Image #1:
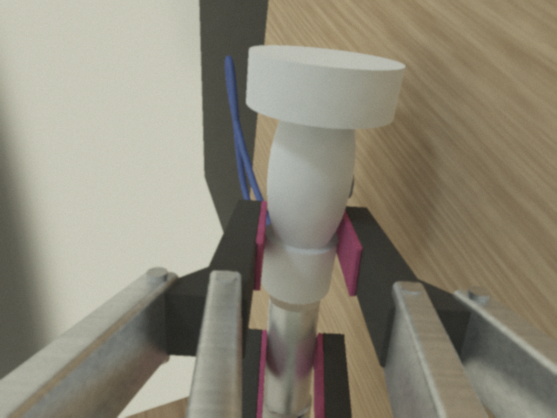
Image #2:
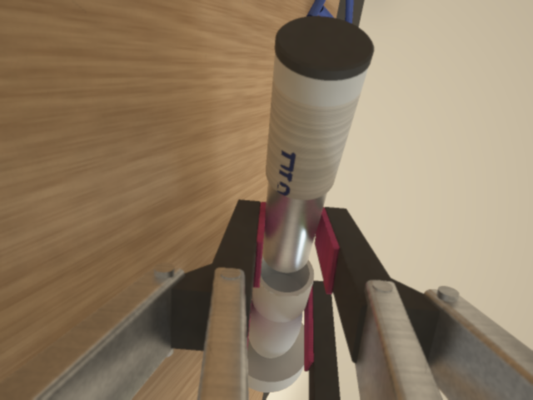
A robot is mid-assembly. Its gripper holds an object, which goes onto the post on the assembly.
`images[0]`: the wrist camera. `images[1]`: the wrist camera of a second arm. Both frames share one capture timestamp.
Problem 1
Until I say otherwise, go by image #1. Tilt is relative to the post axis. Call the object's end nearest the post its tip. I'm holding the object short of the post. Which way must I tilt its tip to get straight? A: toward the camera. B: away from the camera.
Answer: A

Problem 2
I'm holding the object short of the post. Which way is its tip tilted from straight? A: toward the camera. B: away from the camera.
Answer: B

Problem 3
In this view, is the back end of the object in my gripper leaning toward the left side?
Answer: No

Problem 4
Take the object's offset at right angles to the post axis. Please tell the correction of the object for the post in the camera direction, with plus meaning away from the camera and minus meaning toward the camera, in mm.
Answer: +4.4 mm

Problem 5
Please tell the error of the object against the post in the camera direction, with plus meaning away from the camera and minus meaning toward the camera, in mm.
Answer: -4.4 mm

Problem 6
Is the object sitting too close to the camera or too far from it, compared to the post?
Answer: Too close
